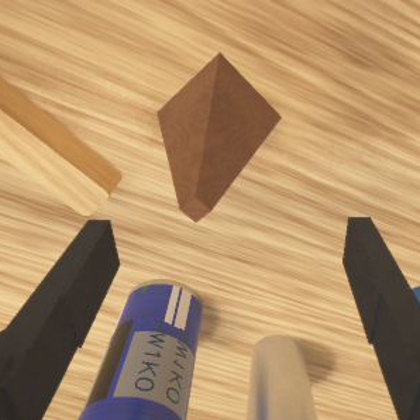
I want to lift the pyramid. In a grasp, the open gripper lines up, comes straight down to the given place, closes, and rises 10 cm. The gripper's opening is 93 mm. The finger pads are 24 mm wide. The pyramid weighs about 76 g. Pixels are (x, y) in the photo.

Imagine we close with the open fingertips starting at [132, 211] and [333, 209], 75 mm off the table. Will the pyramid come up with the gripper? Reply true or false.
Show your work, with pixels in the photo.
Way in: clear.
The fingers overlap it by 19 mm from their tips.
They meet a corner or a slope.
That's too steep for friction to hold.
Answer: false
